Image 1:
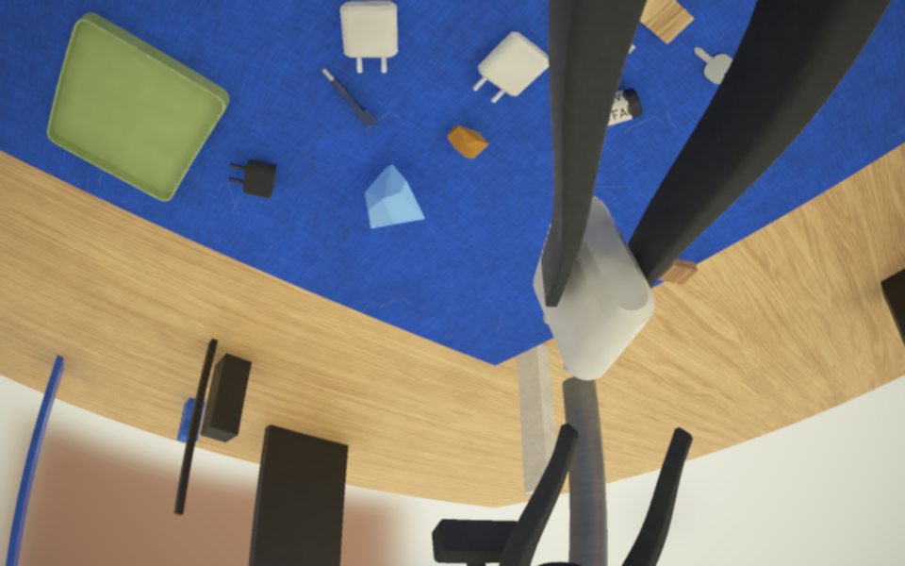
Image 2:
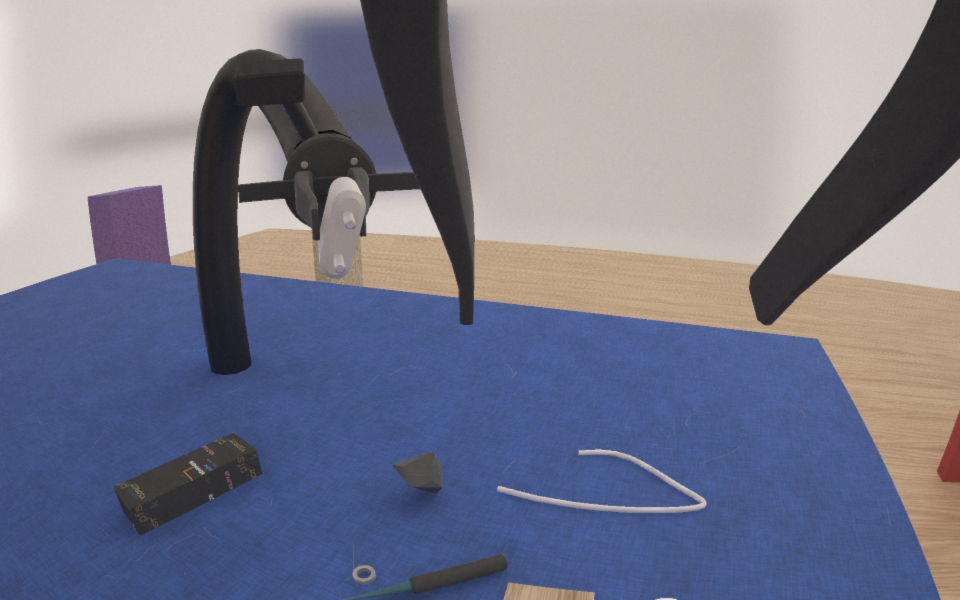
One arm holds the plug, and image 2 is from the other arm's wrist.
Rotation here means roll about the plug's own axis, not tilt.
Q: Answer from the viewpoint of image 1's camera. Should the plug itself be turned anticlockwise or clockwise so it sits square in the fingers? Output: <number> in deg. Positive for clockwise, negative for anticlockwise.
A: 16.5
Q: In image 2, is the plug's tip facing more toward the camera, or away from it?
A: Toward
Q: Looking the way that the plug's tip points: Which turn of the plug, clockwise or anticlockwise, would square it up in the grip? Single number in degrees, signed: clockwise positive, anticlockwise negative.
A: 16.5
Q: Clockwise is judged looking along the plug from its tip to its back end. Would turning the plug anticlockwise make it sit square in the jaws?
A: Yes
